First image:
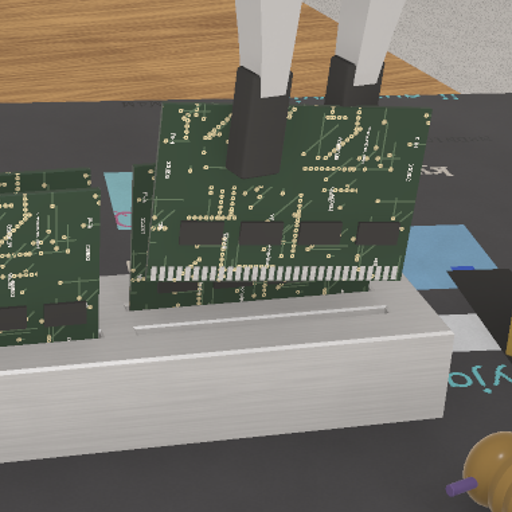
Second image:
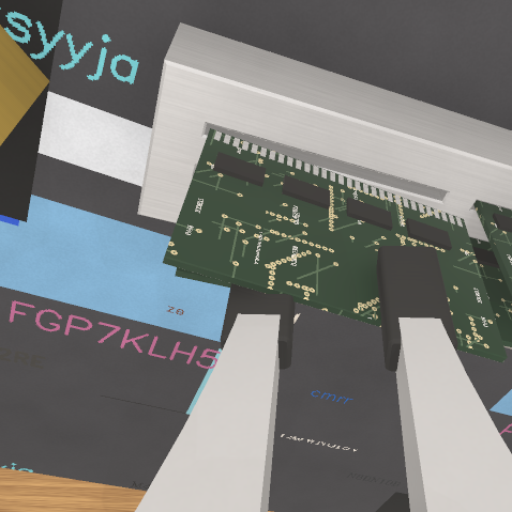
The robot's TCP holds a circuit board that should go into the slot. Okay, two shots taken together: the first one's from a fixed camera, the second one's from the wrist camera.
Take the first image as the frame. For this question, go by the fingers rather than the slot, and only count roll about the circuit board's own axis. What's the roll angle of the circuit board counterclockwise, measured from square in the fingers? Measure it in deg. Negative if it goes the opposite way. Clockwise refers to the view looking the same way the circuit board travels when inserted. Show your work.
Across its leading end, its midline runs from (149, 280) to (395, 279)
Square in the fingers, that would run from (166, 302) to (373, 260)
So it's rolled about 21° clockwise
So: -21

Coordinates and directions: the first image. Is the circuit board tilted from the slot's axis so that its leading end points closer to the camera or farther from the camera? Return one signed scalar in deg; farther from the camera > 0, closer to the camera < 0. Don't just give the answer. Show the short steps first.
Leading end at (274, 280)
30 mm back along its center line: (291, 161)
If it were straight, that would be at (283, 161)
The difference has a component of 0.5 px farther from the camera
At about 1.68 px/mm, that's 0.5 / 1.68 = 0.3 mm
Its back end leans asin(0.3 / 30) = 1° that way, so its leading end points closer to the camera
So: -1

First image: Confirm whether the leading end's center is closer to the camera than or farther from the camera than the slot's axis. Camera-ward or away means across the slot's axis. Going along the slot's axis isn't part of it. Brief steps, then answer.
The first image: leading end at (274, 280), slot at (264, 319)
The second image: leading end at (342, 178), slot at (332, 165)
Let g be the gap along the axis, d the offset away from the first image's camera, and s the offset to the right in the first image
s ≈ 1.6 mm
In the first image it looks 9.4 mm out along the axis: 0.88 g + 0.48 d = 9.4
In the second image it looks 2.1 mm across the axis (right is positive): -0.7 d - 0.72 s = 2.1
Solving: g = 13.2 mm, d = -4.6 mm
So: closer

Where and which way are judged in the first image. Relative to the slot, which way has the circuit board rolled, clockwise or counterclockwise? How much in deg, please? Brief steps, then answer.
Across its leading end, its midline runs from (149, 280) to (395, 279)
Matched to the slot, that would run from (150, 283) to (393, 276)
So it's rolled about 3° clockwise
So: 3 degrees clockwise
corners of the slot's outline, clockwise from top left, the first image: (135, 327), (385, 306), (390, 312), (138, 333)
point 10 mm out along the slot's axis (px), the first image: (267, 282)
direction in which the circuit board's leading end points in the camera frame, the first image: [-0.08, 0.90, 0.43]
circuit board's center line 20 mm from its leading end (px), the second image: (344, 231)
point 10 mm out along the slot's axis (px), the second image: (334, 188)
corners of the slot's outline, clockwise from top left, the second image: (206, 124), (447, 192), (442, 202), (203, 135)
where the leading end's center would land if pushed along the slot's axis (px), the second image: (339, 148)
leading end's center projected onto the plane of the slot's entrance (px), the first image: (270, 329)
